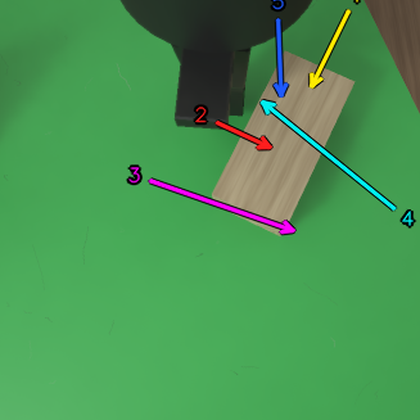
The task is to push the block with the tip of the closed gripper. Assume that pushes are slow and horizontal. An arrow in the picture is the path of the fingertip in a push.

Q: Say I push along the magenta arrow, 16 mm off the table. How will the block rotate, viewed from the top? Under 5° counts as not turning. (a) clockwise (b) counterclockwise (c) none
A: b
